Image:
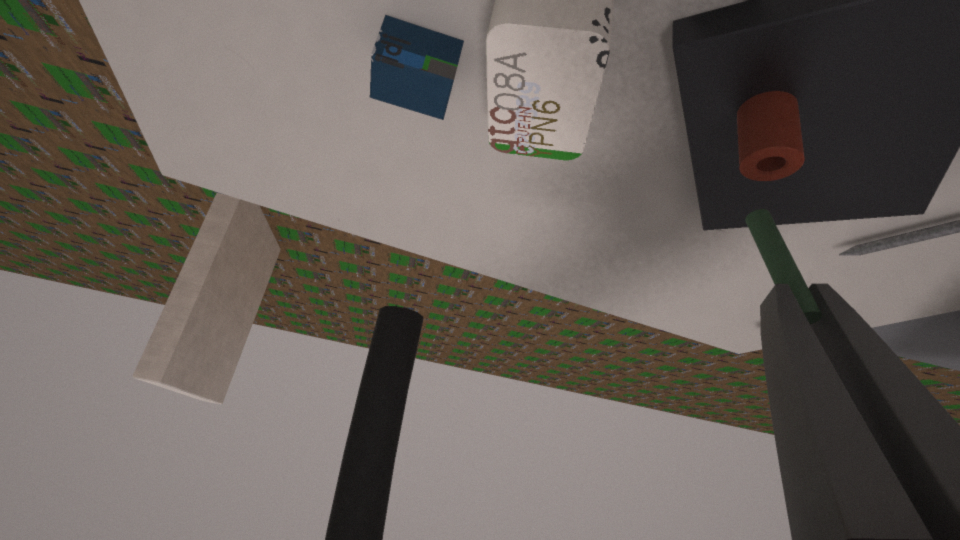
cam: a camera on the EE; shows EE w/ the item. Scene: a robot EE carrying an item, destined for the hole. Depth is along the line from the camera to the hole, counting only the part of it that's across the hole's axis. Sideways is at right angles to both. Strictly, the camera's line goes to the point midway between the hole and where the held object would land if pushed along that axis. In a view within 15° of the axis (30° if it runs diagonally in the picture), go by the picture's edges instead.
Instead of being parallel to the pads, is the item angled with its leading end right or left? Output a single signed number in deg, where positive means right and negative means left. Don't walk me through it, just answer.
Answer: 0
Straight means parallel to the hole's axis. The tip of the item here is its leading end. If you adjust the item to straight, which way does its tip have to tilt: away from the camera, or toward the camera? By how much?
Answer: Toward the camera, 9 degrees
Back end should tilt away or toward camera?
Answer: away
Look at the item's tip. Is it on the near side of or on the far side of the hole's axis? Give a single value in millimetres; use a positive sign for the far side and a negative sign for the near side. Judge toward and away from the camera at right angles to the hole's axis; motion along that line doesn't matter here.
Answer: 11.0
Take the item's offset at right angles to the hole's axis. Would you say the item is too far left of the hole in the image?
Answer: Yes
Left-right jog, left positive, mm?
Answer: -4.1 mm
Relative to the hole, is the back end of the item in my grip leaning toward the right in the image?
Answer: Yes
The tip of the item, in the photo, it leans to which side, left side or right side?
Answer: left
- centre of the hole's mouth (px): [771, 165]
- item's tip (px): [757, 217]
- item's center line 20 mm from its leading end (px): [784, 271]
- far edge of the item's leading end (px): [758, 224]
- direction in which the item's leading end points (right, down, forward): [0.02, -0.78, 0.63]
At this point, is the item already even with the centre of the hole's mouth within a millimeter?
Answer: no
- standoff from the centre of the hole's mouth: 9.1 mm
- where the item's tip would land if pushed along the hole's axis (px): [755, 190]
